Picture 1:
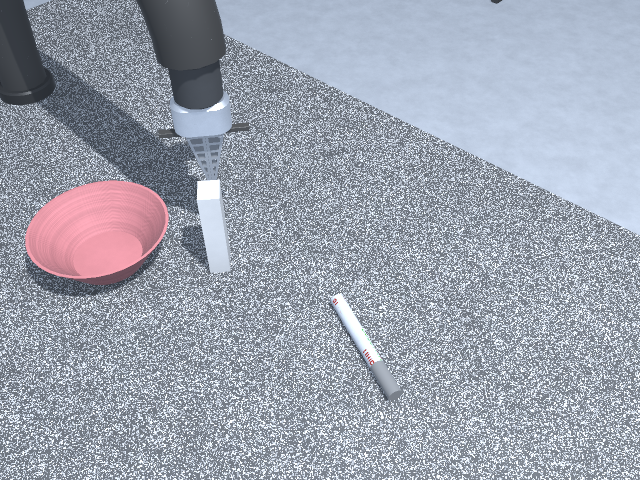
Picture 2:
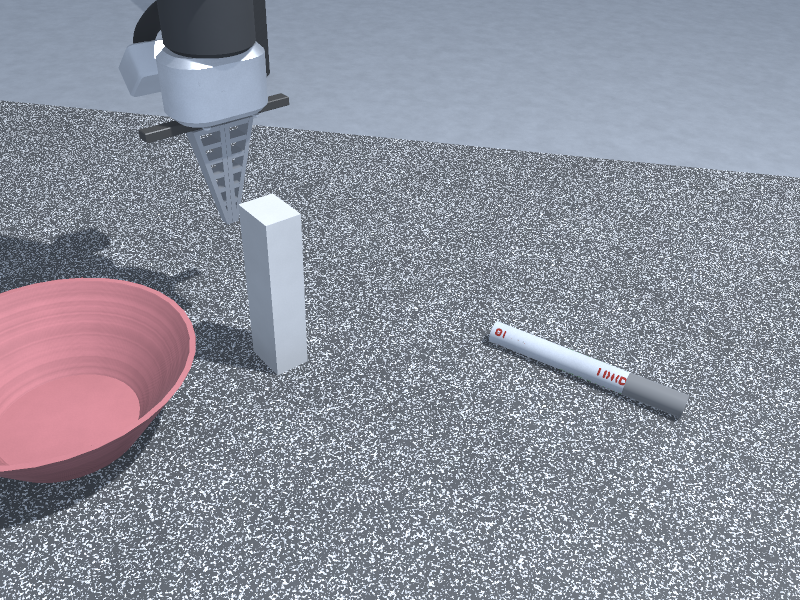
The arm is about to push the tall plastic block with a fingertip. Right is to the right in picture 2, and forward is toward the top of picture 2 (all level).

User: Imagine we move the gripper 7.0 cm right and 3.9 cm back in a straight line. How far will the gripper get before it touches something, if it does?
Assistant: About 3.5 cm
